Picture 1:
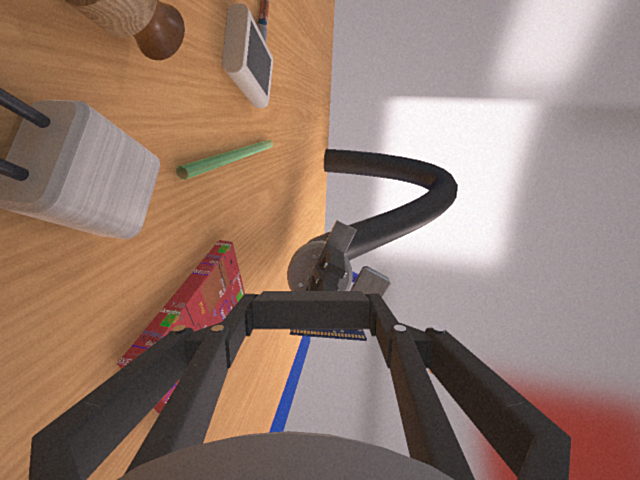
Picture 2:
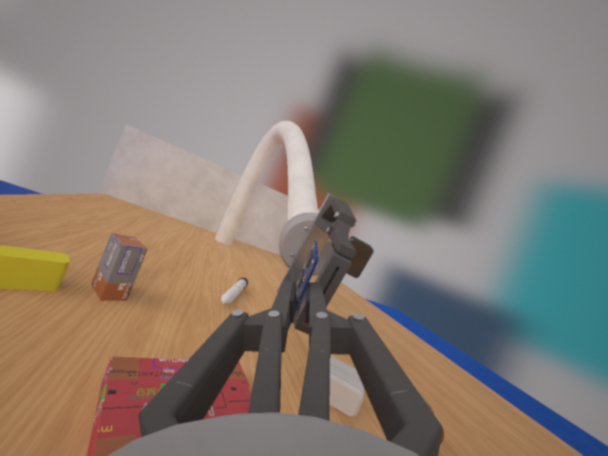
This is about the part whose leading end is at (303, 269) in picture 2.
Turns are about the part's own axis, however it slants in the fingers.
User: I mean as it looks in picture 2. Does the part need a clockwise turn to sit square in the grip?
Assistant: no

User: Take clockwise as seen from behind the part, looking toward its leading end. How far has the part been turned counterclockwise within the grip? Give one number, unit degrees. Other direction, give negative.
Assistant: -21

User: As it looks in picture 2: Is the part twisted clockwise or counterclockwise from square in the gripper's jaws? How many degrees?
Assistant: clockwise, 21°

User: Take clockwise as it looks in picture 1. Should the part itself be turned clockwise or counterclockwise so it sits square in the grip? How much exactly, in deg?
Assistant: clockwise, 21°
